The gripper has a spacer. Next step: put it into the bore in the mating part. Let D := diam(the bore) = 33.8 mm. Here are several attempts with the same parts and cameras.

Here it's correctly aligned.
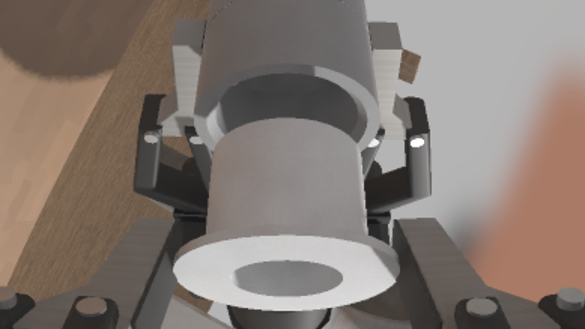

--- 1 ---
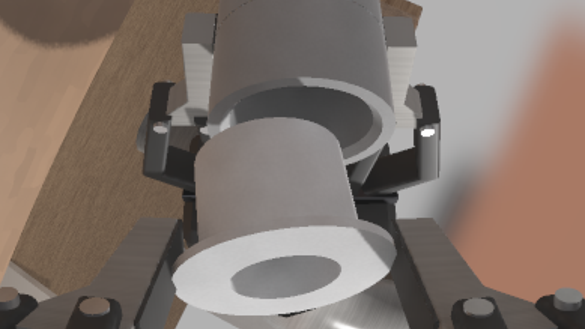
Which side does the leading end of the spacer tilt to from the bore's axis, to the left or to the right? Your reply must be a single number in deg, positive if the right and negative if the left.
-8
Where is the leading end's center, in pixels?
[268, 163]
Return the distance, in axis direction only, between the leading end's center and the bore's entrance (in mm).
8.4 mm

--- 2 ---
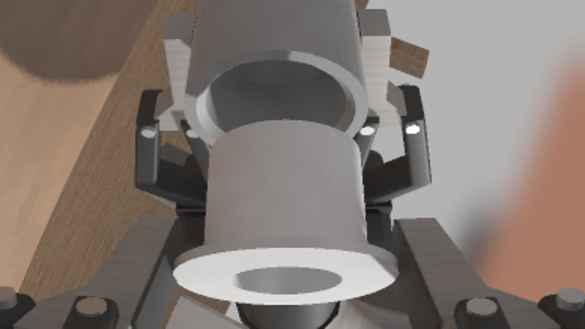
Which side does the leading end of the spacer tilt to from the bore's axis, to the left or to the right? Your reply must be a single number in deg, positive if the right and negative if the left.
0
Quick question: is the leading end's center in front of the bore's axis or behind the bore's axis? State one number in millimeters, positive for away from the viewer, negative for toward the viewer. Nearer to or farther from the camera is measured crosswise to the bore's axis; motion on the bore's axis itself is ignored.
-0.8
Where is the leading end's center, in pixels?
[284, 158]
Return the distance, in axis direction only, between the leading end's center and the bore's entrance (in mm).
13.2 mm

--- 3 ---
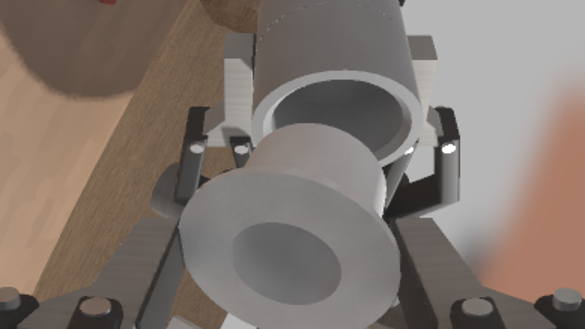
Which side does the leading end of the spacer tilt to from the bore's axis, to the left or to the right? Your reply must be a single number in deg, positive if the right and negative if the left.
13
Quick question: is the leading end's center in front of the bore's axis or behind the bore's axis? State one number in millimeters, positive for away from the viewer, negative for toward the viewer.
-0.6
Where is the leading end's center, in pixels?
[315, 184]
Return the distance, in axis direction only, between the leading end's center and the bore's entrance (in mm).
16.2 mm

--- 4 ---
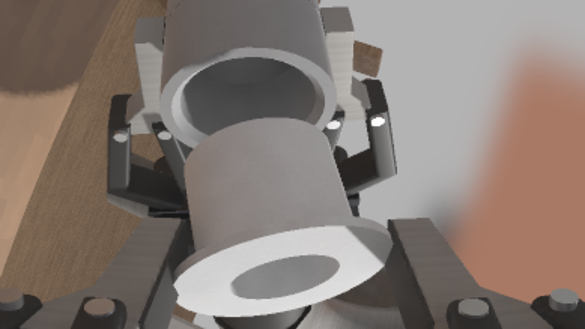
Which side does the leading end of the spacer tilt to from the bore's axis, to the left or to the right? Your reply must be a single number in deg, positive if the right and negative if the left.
-7
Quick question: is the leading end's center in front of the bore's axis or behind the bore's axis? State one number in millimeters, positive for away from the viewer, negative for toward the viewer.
-2.1
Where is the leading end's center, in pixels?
[257, 163]
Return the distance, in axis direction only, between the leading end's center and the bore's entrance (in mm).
17.1 mm

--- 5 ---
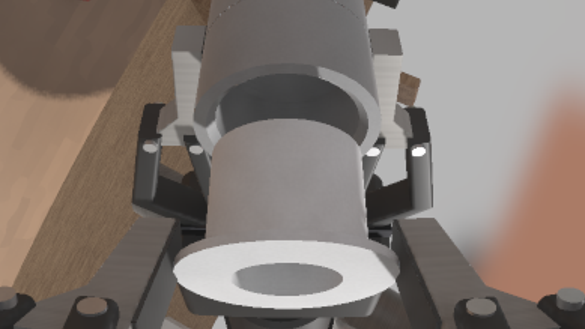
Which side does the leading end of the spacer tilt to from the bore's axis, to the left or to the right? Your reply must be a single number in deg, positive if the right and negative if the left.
0
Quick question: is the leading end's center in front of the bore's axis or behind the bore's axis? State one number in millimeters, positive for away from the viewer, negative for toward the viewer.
0.2
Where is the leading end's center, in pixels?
[286, 160]
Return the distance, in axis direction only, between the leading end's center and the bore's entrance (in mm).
8.6 mm

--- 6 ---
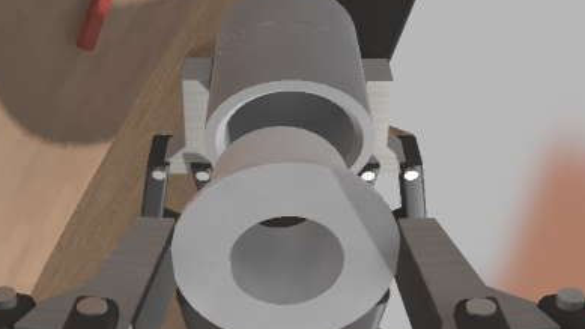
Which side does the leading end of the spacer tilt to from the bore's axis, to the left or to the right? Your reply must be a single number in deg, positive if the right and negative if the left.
-3
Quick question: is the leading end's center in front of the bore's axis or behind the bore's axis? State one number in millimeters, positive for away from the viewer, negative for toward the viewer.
0.0
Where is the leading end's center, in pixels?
[280, 189]
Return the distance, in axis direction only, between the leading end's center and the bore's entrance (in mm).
14.2 mm

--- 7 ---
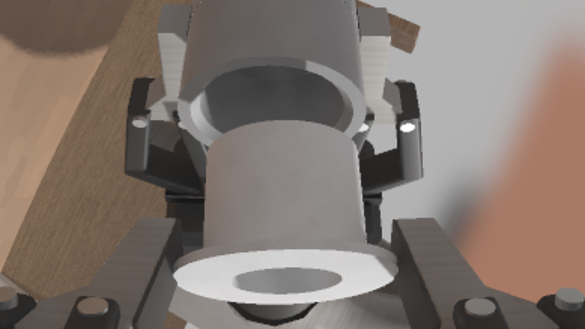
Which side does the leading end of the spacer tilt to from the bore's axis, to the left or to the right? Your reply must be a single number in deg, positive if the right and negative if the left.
-2
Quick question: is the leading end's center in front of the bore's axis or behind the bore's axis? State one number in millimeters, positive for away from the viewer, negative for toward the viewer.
0.0
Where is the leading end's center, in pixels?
[282, 158]
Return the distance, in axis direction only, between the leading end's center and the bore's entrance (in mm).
11.1 mm
